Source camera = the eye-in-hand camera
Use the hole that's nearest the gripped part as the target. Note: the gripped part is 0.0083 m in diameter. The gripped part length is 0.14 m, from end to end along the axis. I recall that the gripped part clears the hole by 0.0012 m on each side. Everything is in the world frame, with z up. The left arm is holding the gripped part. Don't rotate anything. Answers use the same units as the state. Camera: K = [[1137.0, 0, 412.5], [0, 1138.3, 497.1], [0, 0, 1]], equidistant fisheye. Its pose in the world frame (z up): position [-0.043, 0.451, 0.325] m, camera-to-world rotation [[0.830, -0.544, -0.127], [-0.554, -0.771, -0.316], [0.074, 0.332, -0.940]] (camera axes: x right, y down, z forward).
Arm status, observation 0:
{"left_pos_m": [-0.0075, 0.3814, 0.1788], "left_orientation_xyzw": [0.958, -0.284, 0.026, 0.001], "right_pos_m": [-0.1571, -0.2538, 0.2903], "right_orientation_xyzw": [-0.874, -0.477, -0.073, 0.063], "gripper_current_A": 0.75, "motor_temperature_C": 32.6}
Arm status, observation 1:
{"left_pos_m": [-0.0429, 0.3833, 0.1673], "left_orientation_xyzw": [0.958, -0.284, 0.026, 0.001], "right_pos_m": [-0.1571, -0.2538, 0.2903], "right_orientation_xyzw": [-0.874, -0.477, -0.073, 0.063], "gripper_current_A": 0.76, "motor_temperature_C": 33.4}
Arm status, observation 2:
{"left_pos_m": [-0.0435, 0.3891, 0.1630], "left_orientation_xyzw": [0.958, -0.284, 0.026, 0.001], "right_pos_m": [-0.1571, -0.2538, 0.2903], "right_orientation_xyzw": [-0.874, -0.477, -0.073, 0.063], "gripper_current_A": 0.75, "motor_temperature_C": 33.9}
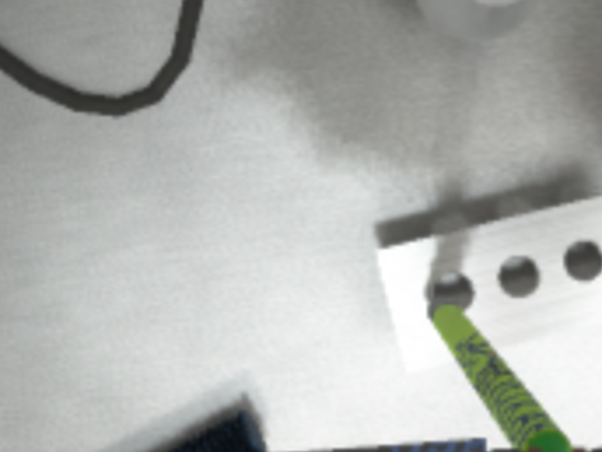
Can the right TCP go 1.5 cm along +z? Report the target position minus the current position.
[0.0000, 0.0000, 0.0150]
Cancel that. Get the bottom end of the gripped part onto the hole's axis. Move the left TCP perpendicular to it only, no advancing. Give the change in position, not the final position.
[0.0050, -0.0004, 0.0000]
